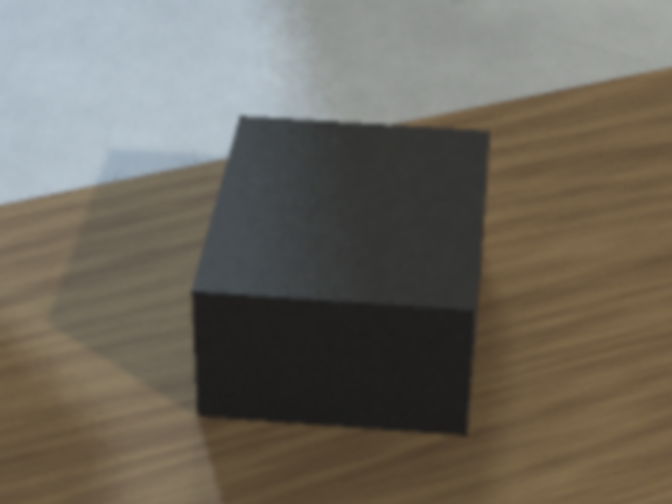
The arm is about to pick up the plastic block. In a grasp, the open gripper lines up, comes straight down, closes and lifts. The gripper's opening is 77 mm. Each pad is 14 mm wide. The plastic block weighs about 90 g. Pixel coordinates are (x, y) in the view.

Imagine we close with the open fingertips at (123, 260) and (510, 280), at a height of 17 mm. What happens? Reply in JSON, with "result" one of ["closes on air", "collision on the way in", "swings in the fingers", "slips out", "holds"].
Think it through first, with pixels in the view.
Way in: clear.
The fingers overlap it by 13 mm from their tips.
Width at the pads: 52 mm
Once gripped, the pads press on it head-on.
Weight: about 90 g
Center of mass: (348, 268), 4 mm horizontally from the middle of where it's gripped
The pads can hold that.
Answer: {"result": "holds"}
